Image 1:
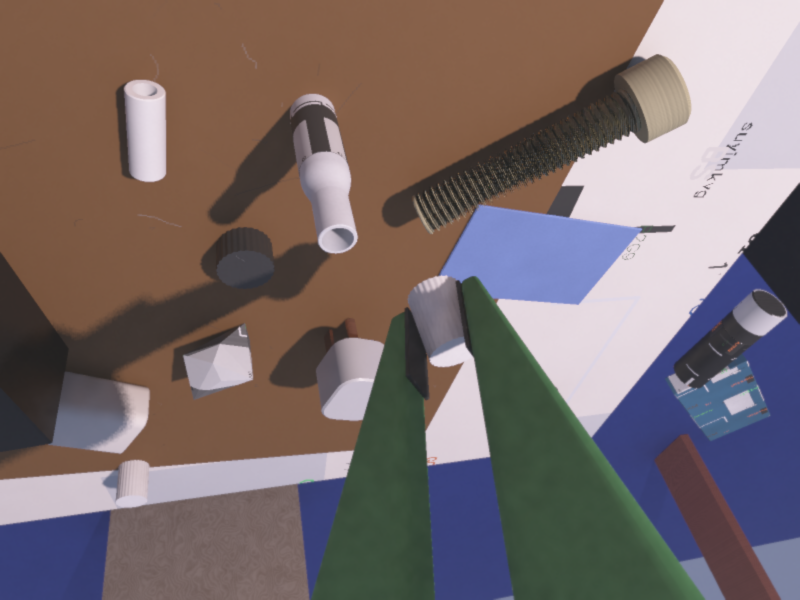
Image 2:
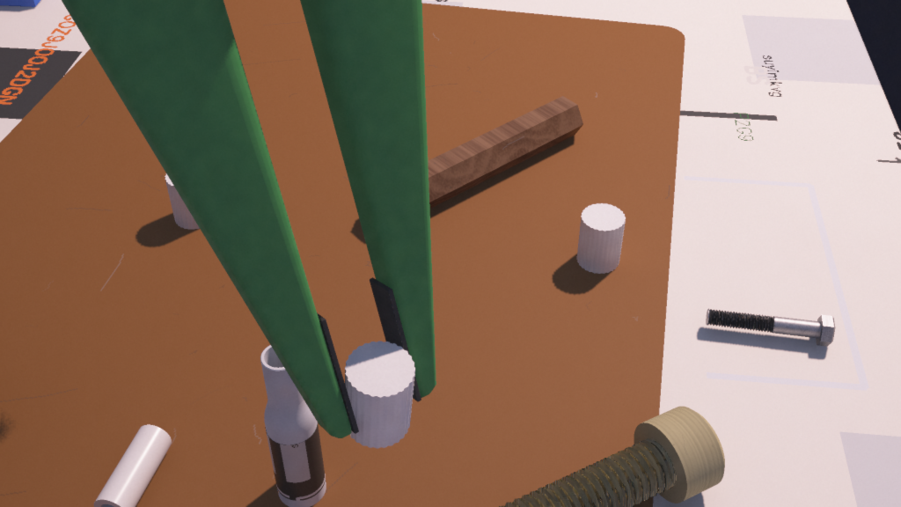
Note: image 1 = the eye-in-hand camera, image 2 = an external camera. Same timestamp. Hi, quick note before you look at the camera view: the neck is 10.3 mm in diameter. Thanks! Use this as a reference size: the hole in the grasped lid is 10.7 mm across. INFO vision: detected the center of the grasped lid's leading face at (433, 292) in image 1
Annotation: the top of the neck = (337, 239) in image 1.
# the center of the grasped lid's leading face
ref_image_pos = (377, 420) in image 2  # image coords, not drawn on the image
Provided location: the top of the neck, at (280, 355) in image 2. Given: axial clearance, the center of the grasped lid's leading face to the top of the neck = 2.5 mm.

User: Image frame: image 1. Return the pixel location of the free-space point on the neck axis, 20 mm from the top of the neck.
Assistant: (349, 298)
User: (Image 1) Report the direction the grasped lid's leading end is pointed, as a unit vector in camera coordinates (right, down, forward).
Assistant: [-0.29, -0.80, 0.53]
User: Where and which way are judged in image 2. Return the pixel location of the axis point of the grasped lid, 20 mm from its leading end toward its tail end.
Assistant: (380, 369)
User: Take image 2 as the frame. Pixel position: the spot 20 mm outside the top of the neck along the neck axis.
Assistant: (270, 300)
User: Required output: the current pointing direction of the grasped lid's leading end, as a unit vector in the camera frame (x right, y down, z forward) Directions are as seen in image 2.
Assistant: [-0.08, 0.69, 0.72]
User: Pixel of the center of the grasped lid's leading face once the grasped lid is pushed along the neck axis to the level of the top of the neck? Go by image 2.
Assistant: (377, 426)
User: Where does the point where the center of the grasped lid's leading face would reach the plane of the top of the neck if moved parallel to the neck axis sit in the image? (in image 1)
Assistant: (431, 286)
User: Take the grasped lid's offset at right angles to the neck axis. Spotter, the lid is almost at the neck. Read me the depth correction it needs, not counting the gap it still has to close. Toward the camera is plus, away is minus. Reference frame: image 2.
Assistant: -28.3 mm
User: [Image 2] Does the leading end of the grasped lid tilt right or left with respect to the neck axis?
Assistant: left
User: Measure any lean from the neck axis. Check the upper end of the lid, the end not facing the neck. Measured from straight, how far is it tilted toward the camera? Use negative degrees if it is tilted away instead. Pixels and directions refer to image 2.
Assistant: 6°
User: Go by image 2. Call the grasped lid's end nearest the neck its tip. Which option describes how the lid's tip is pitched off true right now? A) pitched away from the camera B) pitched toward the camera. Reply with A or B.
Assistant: A
